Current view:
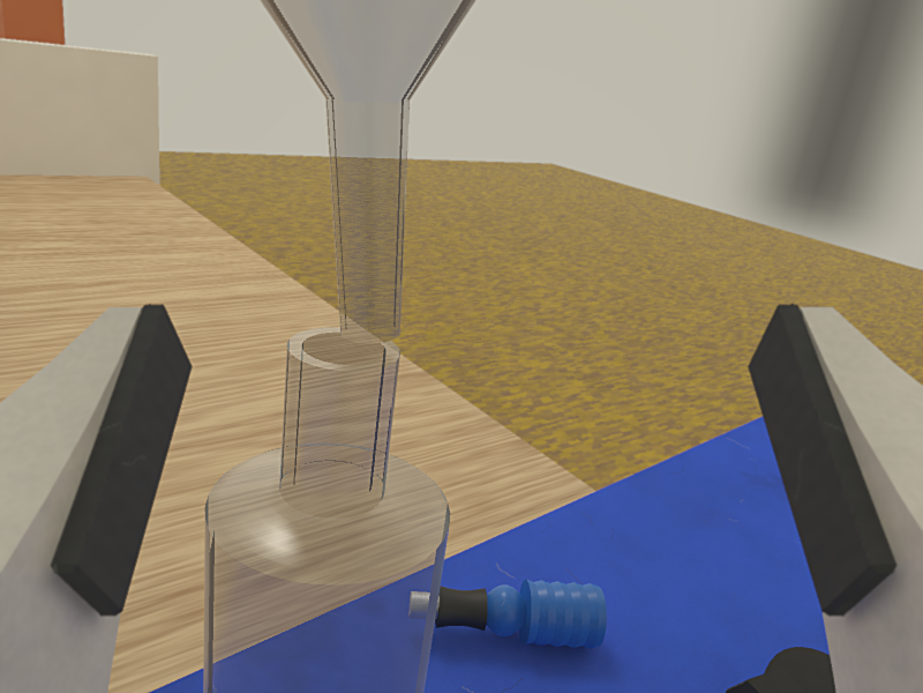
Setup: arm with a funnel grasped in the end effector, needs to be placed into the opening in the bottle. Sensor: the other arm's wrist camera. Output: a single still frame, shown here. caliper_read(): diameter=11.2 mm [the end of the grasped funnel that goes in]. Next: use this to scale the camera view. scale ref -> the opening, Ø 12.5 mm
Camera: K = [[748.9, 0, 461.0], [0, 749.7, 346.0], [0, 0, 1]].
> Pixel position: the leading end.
(370, 332)

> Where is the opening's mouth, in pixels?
(344, 347)

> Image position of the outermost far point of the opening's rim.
(346, 332)

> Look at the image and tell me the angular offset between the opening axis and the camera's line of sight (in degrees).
67.4°

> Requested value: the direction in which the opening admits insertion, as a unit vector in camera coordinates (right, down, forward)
[-0.13, 0.92, 0.37]

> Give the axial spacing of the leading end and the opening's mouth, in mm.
2 mm

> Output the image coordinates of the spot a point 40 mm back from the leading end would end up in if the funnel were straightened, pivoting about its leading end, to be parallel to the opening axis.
(397, 49)

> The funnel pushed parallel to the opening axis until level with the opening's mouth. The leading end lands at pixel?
(369, 346)

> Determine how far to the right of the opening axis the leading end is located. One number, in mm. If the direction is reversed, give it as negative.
4

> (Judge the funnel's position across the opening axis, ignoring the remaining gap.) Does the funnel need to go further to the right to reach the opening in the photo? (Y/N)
N

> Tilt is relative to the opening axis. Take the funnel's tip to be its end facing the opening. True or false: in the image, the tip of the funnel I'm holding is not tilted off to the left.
True

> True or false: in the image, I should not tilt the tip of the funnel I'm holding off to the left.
False
